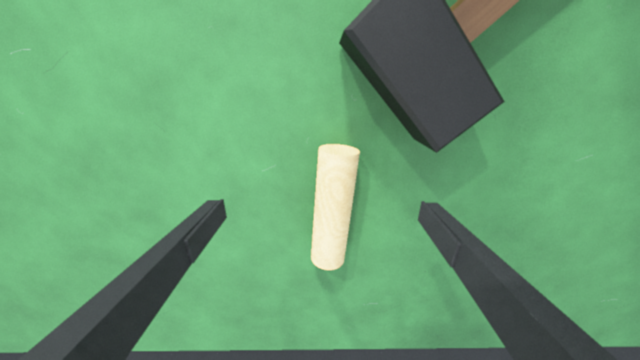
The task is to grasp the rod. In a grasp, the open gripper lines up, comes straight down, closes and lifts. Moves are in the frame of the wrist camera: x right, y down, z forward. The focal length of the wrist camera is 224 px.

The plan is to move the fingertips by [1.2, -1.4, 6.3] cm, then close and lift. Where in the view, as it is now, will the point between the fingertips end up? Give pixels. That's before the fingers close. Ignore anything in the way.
[335, 181]

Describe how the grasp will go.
It's held firmly, and lifts cleanly.

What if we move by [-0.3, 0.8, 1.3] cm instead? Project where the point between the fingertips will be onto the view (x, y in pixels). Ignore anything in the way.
[316, 219]

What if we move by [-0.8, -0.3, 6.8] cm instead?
[312, 195]

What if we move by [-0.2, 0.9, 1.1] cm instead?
[318, 222]

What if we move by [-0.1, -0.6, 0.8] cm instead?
[320, 197]

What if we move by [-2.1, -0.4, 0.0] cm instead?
[283, 202]

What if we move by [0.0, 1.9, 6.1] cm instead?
[321, 223]

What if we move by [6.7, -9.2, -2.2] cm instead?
[474, 8]
